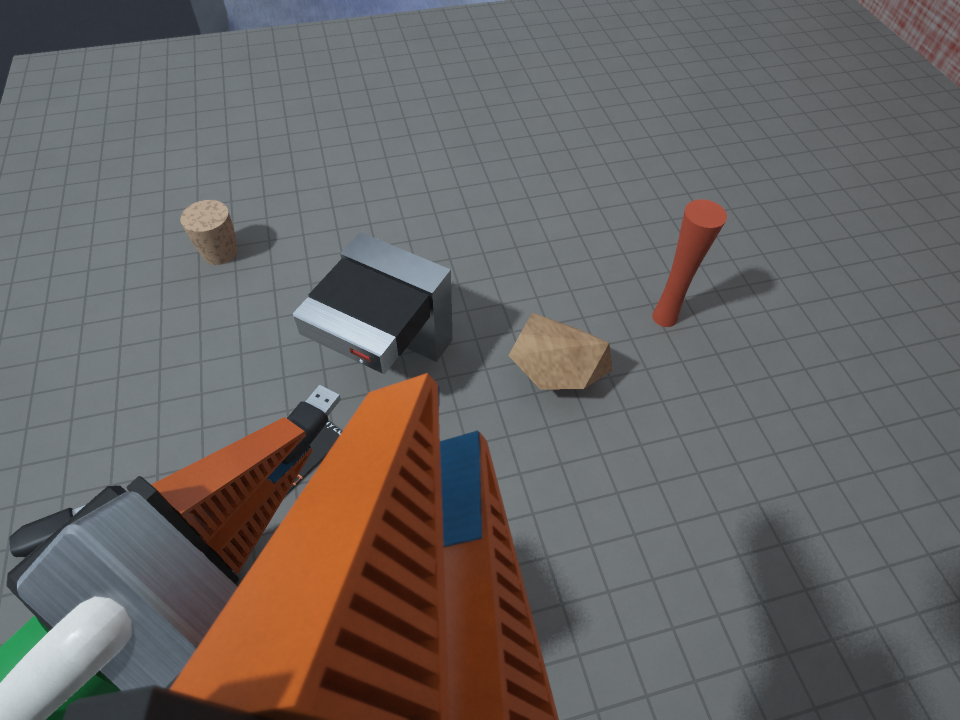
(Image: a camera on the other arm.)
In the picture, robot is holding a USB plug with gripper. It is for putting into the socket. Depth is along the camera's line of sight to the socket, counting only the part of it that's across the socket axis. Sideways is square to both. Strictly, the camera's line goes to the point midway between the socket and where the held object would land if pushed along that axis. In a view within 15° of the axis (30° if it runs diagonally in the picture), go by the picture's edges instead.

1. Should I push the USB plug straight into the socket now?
Yes. It's lined up and straight, so guide it straight in.
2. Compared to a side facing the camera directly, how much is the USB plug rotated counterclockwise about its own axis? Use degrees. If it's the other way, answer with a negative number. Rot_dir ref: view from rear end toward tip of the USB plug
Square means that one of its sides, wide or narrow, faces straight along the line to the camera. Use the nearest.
+28
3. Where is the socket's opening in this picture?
(359, 355)
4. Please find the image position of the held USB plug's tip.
(330, 391)
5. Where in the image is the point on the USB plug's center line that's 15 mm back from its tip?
(311, 415)
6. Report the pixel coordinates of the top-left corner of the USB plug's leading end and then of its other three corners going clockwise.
(319, 384), (339, 394), (341, 399), (320, 389)
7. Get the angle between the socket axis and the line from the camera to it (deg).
65
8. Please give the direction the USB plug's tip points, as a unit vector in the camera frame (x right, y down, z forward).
[0.48, -0.71, 0.51]
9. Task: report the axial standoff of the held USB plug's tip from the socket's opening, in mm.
24.8
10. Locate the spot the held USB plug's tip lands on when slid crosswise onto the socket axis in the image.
(330, 391)
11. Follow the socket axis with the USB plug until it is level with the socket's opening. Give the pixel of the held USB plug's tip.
(359, 355)
